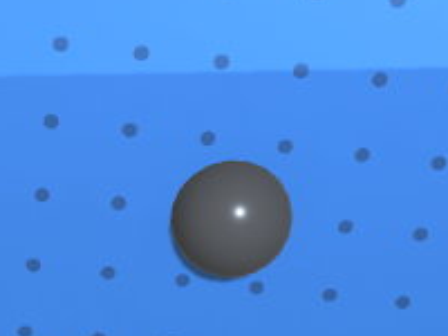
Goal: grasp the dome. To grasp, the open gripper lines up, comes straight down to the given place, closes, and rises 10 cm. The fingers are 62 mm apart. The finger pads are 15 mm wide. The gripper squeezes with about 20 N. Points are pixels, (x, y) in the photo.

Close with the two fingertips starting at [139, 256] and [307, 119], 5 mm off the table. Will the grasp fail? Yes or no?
No
